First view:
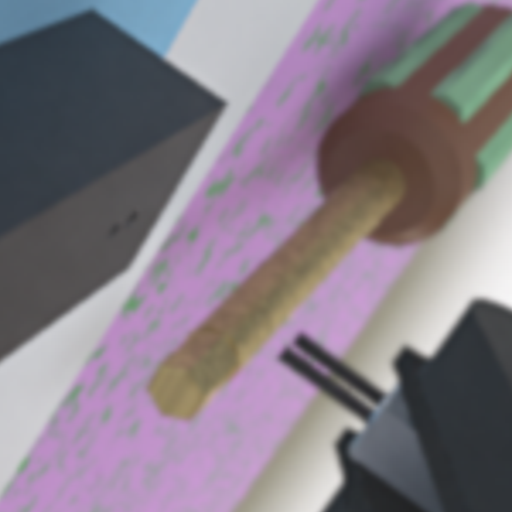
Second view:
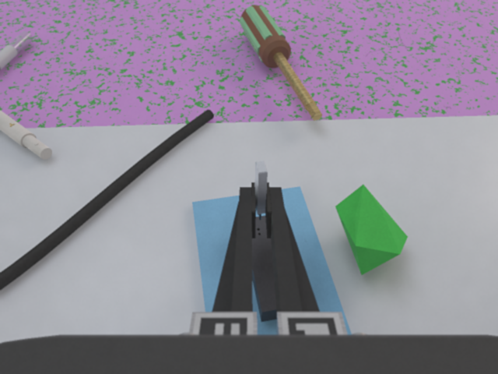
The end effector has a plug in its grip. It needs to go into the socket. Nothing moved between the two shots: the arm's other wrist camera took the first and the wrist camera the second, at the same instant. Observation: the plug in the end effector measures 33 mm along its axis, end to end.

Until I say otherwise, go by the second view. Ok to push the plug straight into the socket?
Yes. It's lined up and straight, so guide it straight in.

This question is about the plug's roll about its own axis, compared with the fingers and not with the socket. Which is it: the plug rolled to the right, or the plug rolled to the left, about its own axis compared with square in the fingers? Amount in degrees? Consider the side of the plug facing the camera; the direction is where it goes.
Hard to tell from this view: somewhere between 17° left and 20° right. I'd look again from closer, or from another side.

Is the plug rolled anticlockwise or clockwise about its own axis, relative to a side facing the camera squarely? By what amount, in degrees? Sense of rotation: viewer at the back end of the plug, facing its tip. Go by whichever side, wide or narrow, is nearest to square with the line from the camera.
Hard to tell from this view: somewhere between 3° clockwise and 34° anticlockwise. A closer look or another angle would help.

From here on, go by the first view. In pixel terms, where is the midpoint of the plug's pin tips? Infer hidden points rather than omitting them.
[288, 344]

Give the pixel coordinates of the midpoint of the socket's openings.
[123, 224]

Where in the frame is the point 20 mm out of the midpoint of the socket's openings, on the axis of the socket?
[408, 430]

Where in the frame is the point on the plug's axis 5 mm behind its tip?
[361, 397]

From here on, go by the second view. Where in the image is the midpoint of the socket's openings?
[259, 231]

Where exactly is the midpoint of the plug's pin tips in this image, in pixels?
[259, 216]

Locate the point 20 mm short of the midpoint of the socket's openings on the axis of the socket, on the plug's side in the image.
[259, 205]

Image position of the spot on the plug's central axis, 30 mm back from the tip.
[261, 172]

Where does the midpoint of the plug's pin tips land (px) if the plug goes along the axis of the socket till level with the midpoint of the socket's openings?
[259, 231]

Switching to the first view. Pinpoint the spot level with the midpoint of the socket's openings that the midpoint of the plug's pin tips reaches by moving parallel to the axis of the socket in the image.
[123, 224]
